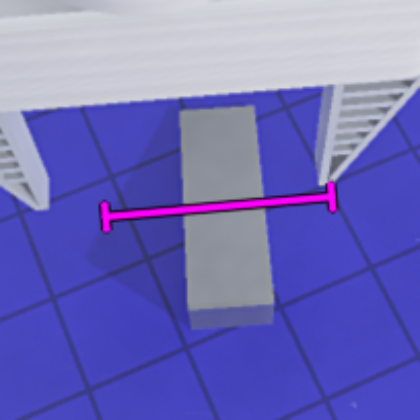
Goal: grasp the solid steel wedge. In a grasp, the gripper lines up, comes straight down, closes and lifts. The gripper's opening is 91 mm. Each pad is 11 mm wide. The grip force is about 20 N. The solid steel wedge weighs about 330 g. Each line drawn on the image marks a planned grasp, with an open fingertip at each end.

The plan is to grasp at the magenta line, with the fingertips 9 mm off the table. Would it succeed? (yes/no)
yes
